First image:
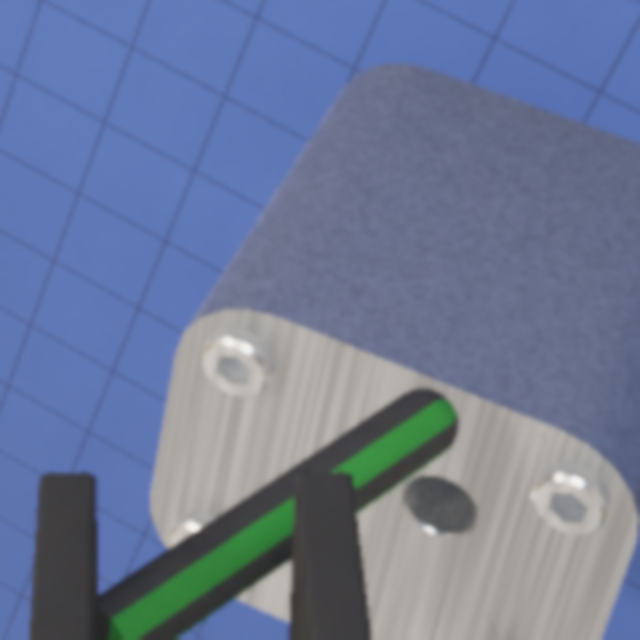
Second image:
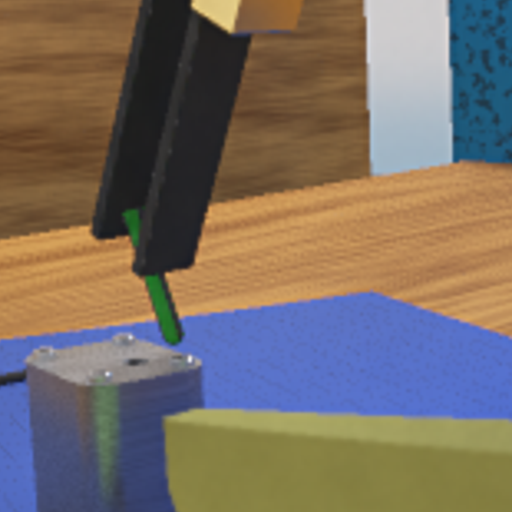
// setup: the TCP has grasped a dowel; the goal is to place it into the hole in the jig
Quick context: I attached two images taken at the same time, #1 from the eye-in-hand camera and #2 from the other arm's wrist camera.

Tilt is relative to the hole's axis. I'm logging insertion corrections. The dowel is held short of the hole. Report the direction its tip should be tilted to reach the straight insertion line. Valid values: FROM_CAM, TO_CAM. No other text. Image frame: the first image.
FROM_CAM

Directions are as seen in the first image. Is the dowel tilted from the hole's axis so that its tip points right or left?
Right

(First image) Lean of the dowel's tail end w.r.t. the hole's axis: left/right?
Left

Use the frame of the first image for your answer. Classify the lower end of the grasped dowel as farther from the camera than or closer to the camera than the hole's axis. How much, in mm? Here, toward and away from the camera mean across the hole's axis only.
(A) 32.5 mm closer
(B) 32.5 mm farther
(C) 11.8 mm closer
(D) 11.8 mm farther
C

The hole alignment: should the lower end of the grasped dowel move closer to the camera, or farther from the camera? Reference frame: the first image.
Farther
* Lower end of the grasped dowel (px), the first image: (446, 407)
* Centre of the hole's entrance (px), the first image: (439, 506)
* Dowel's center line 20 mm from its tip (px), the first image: (254, 538)
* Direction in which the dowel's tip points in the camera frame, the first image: [0.75, -0.31, 0.58]
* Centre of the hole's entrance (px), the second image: (135, 361)
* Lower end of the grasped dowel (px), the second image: (176, 344)
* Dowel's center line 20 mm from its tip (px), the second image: (150, 265)
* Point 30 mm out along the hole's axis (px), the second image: (128, 233)
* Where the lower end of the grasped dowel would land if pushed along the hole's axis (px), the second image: (177, 352)
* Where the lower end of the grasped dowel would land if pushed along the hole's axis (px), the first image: (454, 392)

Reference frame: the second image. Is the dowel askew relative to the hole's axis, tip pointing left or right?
Right

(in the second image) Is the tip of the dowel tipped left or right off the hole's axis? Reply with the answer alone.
Right
